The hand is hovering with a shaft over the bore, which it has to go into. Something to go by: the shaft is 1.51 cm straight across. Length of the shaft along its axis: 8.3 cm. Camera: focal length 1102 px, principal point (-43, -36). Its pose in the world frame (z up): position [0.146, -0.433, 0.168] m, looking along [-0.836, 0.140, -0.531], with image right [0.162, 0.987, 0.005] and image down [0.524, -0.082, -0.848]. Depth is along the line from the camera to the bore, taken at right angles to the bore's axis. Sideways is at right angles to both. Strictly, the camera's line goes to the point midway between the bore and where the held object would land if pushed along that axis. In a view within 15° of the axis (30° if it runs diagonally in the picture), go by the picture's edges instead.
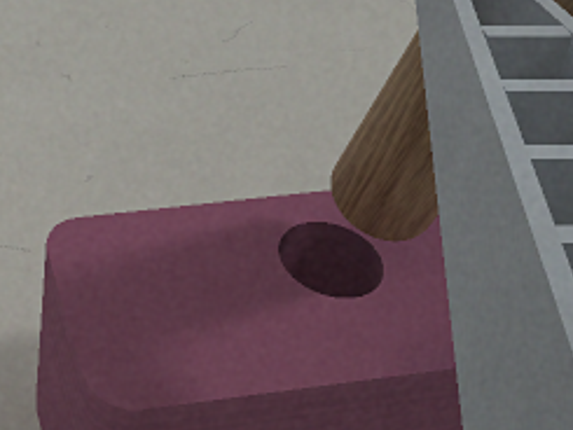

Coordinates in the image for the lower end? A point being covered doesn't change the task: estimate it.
(380, 195)
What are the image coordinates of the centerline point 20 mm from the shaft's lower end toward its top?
(427, 130)
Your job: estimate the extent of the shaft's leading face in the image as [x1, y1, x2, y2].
[336, 155, 426, 237]
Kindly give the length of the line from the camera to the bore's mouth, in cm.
18.5 cm
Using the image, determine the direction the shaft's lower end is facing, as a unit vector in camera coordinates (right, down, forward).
[0.00, 0.60, 0.80]
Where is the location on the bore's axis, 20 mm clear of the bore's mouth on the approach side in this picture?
(356, 161)
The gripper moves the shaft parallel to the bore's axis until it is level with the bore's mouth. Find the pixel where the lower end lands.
(362, 261)
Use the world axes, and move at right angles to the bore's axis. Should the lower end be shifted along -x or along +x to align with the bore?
-x
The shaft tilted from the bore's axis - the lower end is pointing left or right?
left
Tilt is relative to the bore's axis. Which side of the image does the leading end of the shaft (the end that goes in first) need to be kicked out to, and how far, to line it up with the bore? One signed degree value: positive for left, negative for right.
-9°
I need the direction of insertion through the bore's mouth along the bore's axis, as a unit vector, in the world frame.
[0.00, 0.00, -1.00]
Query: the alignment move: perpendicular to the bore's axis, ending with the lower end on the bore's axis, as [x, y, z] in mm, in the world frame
[-1.4, -4.5, 0.0]
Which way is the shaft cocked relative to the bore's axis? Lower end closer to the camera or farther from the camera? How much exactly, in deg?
farther, 19°
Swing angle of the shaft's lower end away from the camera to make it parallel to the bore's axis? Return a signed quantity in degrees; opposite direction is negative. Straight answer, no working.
-19
